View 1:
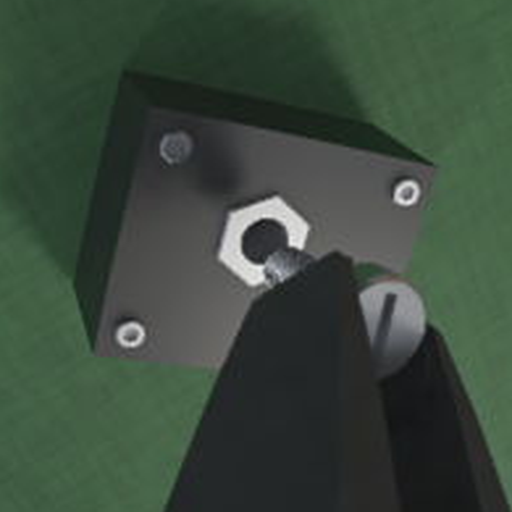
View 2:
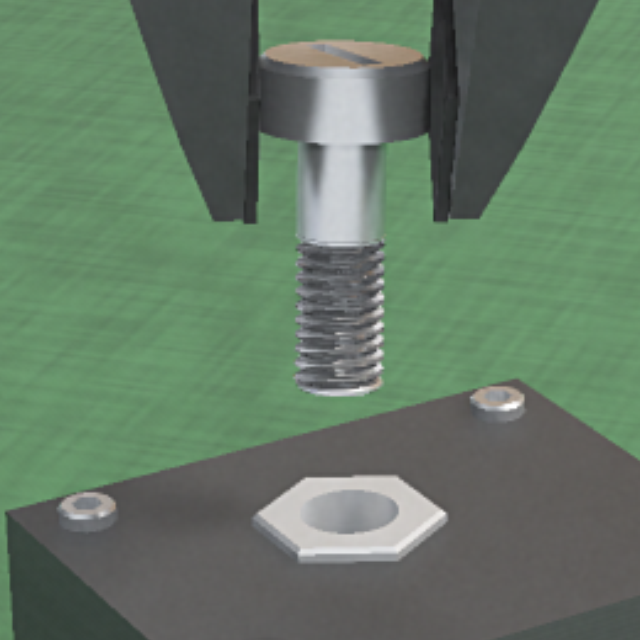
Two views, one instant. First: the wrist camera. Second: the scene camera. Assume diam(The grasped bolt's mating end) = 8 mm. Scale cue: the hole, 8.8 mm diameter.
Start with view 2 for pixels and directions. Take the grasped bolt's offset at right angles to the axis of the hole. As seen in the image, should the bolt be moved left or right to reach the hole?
Right

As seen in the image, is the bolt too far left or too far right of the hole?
Too far left

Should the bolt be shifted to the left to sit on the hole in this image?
No

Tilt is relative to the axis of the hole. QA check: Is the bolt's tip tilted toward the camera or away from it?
The tip is tilted 10° toward the camera.

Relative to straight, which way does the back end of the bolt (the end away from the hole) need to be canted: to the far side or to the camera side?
Camera side

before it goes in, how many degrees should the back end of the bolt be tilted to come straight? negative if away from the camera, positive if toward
+10°

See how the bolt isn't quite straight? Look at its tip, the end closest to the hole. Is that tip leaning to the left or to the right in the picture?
Left
